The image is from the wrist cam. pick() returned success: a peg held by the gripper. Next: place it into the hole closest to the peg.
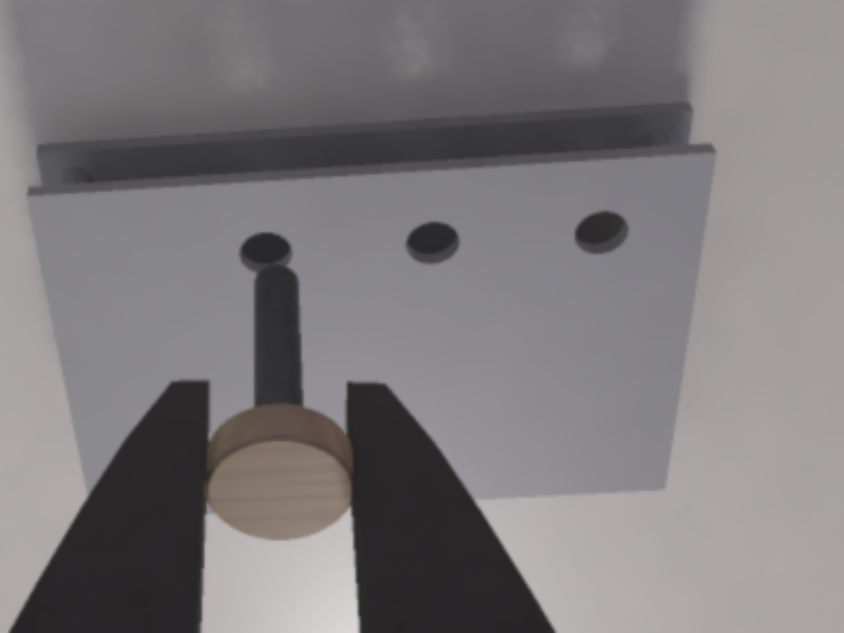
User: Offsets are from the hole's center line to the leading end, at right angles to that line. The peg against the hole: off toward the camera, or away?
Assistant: toward the camera

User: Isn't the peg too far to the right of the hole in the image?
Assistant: Yes

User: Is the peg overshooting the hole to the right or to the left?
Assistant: right
